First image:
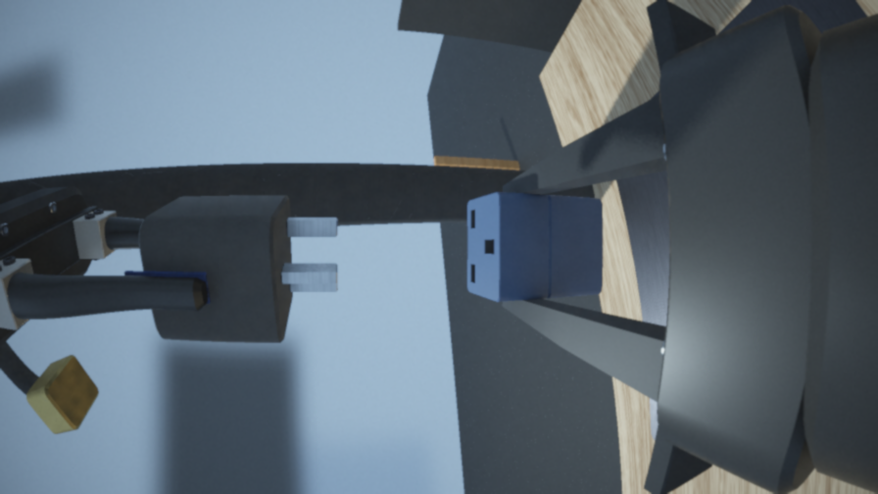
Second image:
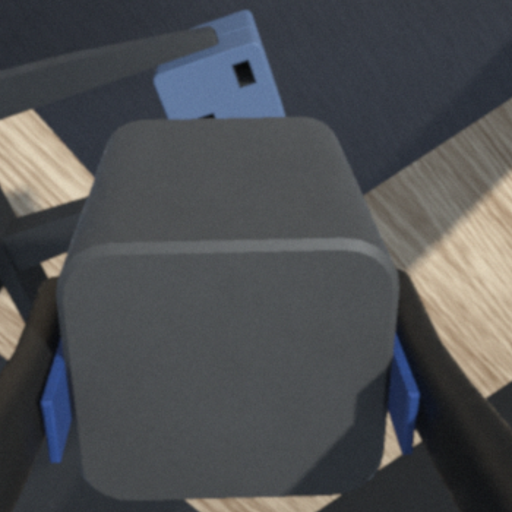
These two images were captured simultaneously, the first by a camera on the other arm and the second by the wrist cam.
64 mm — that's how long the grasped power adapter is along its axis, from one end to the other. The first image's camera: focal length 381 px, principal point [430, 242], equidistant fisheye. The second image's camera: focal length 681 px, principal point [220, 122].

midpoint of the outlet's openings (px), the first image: [481, 246]
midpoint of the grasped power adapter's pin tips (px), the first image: [337, 264]
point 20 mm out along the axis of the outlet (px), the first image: [430, 246]
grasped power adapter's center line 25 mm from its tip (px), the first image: [267, 264]
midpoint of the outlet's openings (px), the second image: [225, 117]
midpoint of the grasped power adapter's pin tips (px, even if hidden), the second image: [222, 178]
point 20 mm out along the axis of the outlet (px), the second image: [227, 143]
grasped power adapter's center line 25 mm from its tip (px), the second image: [224, 236]
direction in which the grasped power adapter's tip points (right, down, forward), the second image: [-0.01, -0.36, 0.93]
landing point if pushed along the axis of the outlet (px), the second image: [219, 98]
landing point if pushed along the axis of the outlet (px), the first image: [481, 263]

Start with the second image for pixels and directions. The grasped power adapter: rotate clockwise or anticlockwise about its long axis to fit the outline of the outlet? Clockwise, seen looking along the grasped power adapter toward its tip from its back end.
anticlockwise

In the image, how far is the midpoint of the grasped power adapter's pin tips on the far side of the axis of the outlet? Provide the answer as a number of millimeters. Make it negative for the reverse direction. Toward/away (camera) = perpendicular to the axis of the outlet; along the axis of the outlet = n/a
-6

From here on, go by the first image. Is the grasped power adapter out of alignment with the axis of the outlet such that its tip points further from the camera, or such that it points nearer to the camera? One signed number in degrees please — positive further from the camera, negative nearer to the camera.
0.0

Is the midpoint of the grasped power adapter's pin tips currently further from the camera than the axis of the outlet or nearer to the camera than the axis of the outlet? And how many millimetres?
0 mm
